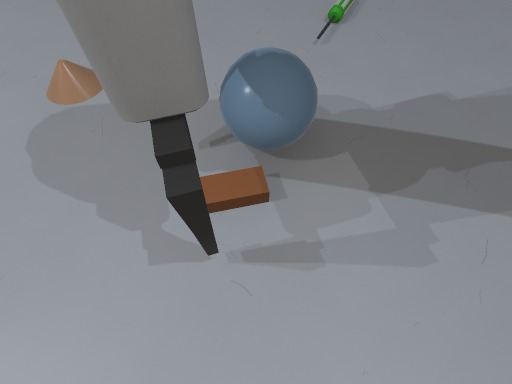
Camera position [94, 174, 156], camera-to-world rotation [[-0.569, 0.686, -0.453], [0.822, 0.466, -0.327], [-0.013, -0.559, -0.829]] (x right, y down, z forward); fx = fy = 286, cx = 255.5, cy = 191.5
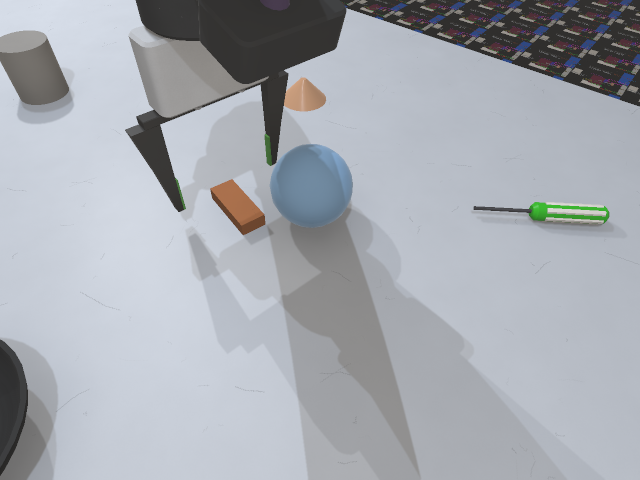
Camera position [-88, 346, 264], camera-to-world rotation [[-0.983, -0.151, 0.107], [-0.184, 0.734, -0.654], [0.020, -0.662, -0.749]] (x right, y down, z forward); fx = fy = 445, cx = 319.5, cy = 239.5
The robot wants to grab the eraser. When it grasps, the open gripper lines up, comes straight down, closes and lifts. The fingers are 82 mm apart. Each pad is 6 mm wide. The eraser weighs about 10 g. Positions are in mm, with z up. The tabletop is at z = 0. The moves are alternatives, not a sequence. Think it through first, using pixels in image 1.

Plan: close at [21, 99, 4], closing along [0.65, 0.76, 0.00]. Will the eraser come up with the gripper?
Open fingertips: [217, 147] and [243, 250]
Their height above the table: 4 mm
Way in: clear.
The fingers overlap it by 8 mm from their tips.
Width at the pads: 20 mm
Once gripped, the pads press on it head-on.
Weight: about 10 g
Center of mass: [225, 191], 2 mm horizontally from the middle of where it's gripped
The pads can hold that.
Answer: Yes.

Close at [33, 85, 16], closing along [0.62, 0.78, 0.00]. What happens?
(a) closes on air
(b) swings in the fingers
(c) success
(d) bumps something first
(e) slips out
Open fingertips: [186, 136] and [211, 243]
Their height above the table: 16 mm
Way in: clear.
Between the pads: nothing. They close 5 mm short of it.
Answer: a

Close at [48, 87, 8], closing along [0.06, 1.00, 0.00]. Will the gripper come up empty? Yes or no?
Open fingertips: [140, 176] and [237, 249]
Their height above the table: 8 mm
Way in: clear.
The fingers overlap it by 4 mm from their tips.
They only catch its edge, so the first finger pushes it aside.
Answer: Yes

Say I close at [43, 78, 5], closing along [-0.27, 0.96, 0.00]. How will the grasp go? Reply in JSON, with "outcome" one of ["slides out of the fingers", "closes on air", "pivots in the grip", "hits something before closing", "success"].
Open fingertips: [124, 183] and [241, 218]
Their height above the table: 5 mm
Way in: clear.
The fingers overlap it by 6 mm from their tips.
They meet a corner or a slope.
That's too steep for friction to hold.
Answer: {"outcome": "slides out of the fingers"}
